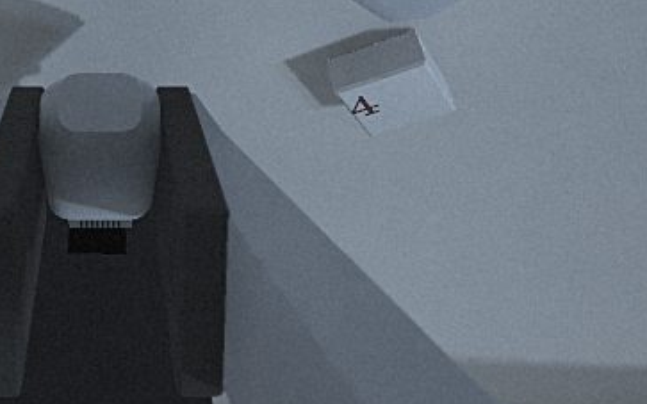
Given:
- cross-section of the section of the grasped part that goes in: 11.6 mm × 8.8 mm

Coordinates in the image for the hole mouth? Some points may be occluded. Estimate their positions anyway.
(97, 237)
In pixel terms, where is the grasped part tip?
(100, 210)
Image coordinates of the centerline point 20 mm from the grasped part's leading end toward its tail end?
(100, 168)
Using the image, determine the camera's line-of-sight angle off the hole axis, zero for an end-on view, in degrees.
24
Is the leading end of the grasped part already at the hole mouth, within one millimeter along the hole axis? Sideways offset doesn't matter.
no
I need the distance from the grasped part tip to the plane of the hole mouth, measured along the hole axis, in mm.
14.3
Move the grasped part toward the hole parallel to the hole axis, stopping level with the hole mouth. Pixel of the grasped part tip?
(100, 242)
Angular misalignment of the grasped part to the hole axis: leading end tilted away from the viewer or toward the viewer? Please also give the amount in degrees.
6 deg away
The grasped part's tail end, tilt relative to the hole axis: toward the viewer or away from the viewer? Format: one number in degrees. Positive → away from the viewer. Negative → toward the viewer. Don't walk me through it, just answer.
-6
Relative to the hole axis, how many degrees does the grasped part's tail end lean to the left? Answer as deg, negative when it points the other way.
0
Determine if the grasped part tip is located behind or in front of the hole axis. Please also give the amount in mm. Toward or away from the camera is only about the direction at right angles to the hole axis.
1.2 mm in front
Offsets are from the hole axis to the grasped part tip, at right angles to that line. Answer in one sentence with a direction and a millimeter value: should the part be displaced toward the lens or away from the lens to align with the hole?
It should be displaced 1.2 mm away from the lens.
